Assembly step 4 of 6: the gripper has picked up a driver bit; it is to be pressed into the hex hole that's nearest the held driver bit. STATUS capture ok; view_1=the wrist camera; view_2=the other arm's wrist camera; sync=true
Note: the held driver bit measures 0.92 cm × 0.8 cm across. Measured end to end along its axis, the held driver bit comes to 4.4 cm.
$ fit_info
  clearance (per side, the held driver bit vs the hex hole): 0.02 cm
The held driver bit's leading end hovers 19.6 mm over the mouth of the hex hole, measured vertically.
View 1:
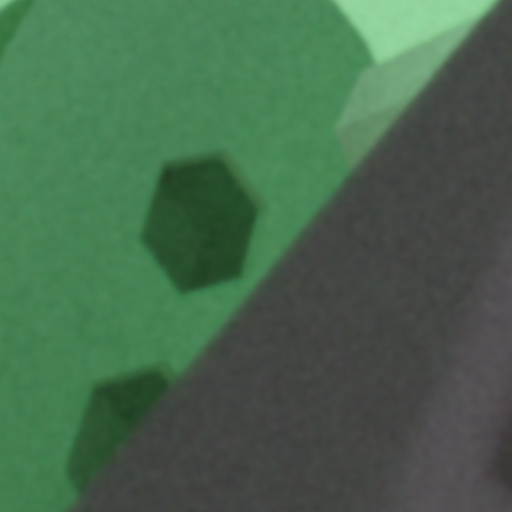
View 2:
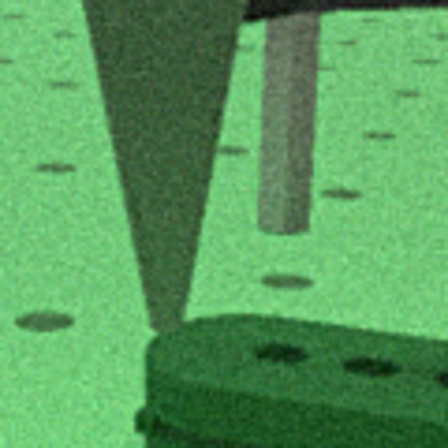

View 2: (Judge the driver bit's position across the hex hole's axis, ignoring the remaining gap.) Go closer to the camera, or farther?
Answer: Closer.

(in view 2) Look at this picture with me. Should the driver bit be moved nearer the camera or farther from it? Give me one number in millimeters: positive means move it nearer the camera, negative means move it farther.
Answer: +1 mm

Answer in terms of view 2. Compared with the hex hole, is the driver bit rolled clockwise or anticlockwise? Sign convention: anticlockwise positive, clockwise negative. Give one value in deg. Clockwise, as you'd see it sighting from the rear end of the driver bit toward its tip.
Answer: -13

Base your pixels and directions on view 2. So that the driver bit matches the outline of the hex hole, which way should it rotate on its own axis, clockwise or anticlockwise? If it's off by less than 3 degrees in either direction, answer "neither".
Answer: anticlockwise
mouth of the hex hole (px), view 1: (205, 222)
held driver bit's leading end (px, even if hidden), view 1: (386, 137)
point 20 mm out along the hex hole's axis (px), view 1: (375, 146)
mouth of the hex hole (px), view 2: (282, 351)
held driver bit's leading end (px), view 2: (283, 228)
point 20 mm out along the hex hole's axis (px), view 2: (288, 228)
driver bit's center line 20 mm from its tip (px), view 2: (289, 97)
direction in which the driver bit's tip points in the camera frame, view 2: [-0.05, 0.92, 0.39]
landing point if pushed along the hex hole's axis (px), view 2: (277, 348)
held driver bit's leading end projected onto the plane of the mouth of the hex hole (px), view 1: (221, 212)

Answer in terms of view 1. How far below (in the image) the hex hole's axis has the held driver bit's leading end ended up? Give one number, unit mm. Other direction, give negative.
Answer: 0
